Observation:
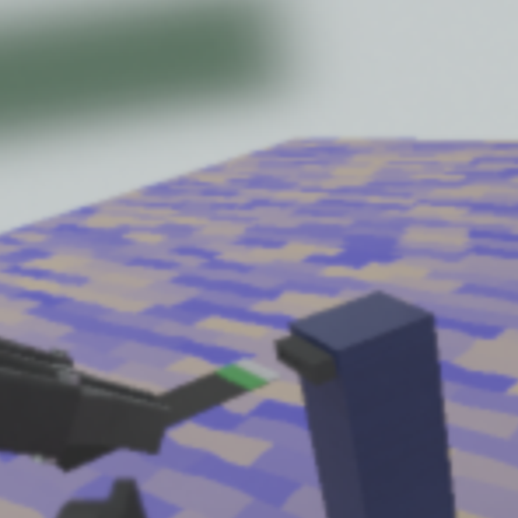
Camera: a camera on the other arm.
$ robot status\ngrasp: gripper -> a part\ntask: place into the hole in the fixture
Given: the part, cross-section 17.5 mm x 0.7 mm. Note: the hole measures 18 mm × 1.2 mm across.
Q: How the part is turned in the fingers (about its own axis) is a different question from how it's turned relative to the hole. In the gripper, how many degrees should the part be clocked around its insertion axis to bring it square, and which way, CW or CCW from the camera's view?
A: 16° CCW
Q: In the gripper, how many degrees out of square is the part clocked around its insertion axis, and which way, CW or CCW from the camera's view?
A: 16° CW
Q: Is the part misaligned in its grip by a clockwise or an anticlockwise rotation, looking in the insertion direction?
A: Clockwise
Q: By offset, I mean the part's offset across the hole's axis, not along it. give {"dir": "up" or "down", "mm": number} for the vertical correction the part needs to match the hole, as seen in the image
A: {"dir": "down", "mm": 2}
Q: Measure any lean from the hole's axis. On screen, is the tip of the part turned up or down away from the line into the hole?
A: up
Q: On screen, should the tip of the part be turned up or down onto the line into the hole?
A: down
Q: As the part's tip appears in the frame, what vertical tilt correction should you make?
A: Tip tilted down
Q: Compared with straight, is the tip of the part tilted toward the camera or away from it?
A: The tip is tilted 9° away from the camera.
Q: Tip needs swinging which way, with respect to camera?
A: Toward the camera.
